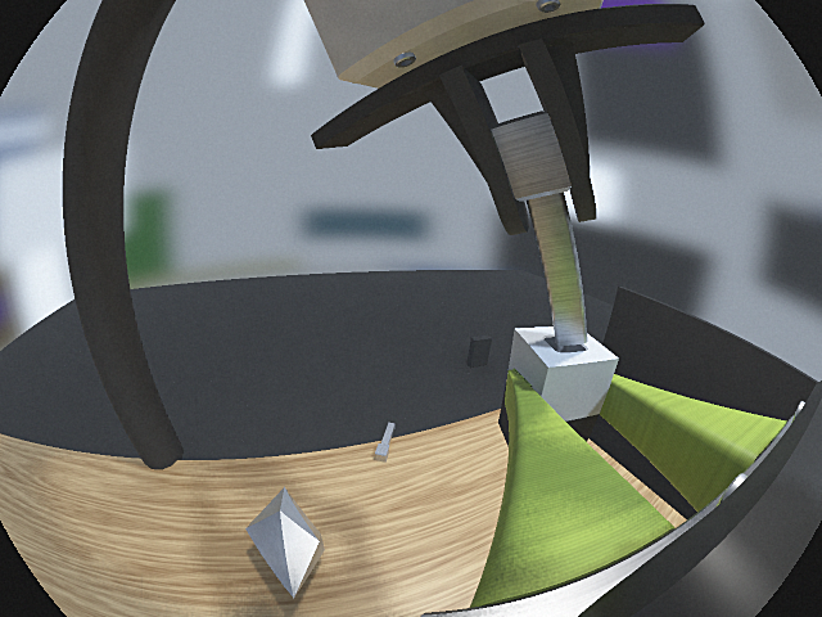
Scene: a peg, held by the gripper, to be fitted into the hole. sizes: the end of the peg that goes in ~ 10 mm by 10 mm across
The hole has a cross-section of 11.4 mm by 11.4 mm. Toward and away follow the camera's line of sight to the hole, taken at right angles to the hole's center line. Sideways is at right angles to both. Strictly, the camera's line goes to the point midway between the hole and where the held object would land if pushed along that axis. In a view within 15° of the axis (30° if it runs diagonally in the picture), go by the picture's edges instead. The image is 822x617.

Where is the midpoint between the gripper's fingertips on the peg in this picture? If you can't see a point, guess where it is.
(552,224)

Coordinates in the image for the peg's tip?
(571,335)

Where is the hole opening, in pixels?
(565,342)

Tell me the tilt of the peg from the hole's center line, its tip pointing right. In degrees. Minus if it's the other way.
15.5

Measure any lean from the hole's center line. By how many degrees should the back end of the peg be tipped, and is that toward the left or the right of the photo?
15.5°, toward the right.

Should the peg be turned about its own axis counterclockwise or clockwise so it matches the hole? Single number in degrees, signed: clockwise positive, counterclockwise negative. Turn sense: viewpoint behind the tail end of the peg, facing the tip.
-30.6

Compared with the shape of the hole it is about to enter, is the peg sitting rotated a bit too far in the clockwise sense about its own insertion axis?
Yes

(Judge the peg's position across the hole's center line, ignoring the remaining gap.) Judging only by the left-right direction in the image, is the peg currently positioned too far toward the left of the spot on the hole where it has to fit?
No

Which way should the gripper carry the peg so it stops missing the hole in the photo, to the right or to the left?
It should carry it to the left.

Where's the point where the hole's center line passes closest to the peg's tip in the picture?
(566,335)

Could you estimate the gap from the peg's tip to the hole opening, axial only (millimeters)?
2.4

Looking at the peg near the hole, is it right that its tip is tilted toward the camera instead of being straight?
No

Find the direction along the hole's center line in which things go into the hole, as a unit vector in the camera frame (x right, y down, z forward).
[0.01, 0.94, 0.34]

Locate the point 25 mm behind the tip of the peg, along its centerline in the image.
(560,259)

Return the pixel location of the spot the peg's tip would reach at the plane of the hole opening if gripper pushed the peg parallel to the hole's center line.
(570,342)
